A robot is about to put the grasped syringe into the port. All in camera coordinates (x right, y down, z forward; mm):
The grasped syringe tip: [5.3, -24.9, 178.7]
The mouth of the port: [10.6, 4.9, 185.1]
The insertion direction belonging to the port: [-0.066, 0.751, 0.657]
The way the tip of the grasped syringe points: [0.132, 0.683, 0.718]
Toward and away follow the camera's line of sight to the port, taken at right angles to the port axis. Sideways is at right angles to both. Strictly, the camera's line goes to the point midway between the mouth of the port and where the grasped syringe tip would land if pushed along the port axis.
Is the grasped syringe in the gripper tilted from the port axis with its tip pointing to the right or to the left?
Right
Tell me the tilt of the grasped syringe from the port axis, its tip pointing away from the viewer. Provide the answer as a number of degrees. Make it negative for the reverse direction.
6
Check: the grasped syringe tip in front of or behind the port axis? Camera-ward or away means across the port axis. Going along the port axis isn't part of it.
Behind
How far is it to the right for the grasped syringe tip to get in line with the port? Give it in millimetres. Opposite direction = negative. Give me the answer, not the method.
9
